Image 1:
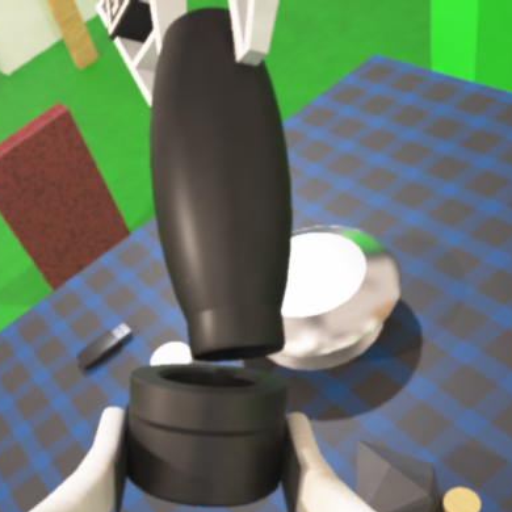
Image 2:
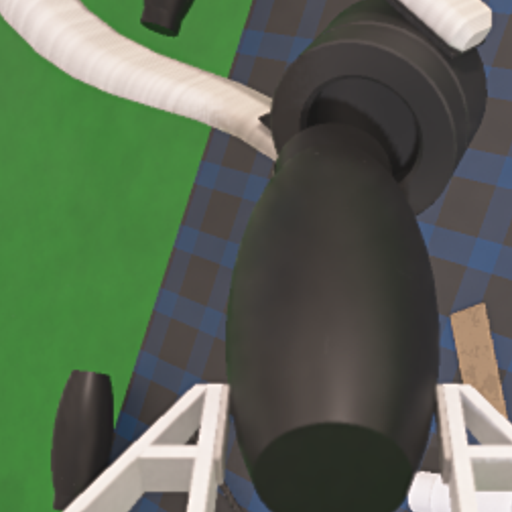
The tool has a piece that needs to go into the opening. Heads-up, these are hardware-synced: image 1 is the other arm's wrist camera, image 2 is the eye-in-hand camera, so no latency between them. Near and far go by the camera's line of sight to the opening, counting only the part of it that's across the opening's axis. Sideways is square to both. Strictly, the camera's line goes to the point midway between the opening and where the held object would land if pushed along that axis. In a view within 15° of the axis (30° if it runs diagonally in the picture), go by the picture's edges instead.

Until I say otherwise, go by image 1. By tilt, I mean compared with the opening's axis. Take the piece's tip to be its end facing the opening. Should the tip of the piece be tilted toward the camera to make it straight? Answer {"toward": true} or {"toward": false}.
{"toward": false}
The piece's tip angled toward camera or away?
toward
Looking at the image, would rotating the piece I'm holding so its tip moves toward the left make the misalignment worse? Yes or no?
No
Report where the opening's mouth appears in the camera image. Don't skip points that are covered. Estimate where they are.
(209, 376)
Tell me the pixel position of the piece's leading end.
(237, 354)
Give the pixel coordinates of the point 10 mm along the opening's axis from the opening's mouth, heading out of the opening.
(212, 331)
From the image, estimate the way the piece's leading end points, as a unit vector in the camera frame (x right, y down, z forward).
[0.09, 0.99, -0.10]
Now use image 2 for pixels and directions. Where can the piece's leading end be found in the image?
(332, 175)
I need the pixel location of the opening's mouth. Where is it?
(360, 139)
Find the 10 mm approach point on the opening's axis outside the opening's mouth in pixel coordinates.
(341, 164)
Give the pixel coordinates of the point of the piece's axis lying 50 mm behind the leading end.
(332, 352)
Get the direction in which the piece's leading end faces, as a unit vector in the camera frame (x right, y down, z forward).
[0.00, -0.68, 0.73]
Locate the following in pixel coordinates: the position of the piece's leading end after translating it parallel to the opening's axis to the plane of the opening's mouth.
(342, 161)
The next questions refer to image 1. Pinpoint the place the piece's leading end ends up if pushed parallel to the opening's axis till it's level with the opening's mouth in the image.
(236, 378)
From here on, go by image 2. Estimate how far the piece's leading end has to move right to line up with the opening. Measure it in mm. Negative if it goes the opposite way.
0.1
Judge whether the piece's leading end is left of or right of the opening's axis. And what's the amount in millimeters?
left, 0.1 mm
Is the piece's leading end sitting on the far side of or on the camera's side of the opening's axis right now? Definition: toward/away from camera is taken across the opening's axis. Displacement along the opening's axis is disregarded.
far side
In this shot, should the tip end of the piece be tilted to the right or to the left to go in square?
It should be tilted to the right.
